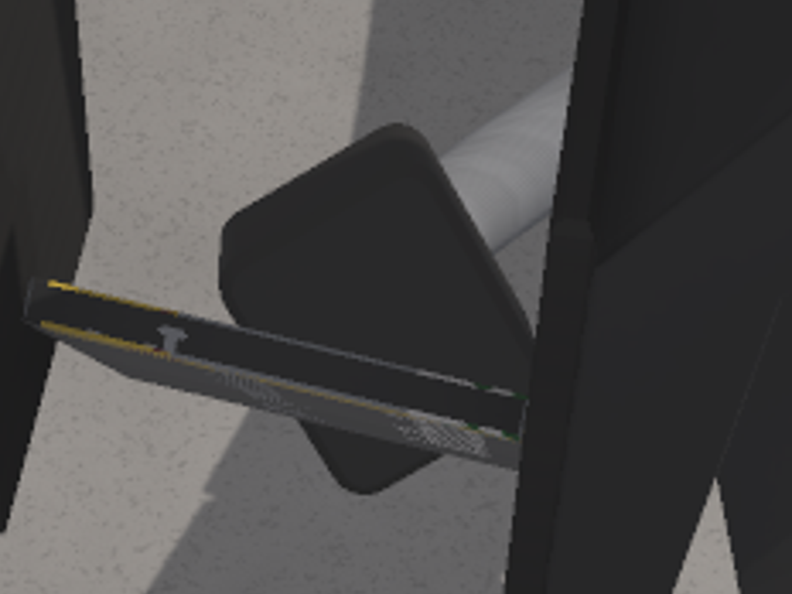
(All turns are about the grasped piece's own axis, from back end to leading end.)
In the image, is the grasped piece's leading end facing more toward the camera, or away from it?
away

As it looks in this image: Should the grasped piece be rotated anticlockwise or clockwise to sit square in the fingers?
anticlockwise
